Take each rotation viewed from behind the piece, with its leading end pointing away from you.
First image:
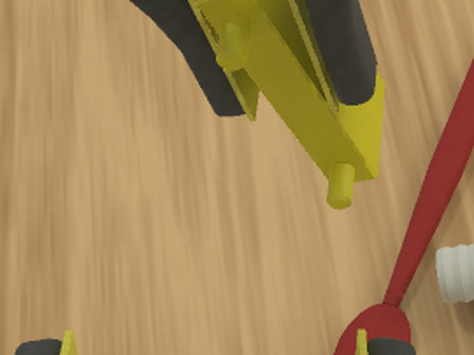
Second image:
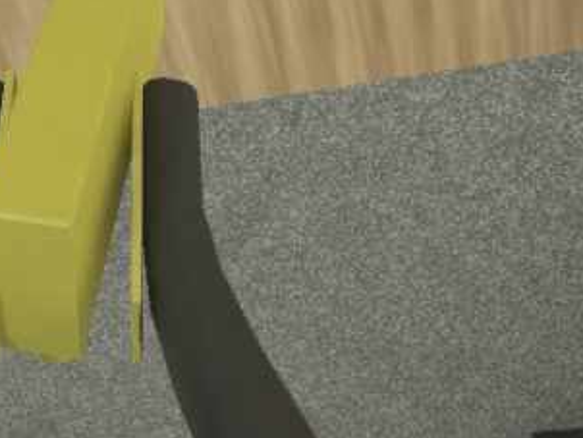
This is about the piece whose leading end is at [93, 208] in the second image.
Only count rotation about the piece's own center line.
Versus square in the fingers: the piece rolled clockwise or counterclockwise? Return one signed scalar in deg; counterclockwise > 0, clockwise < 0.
-10
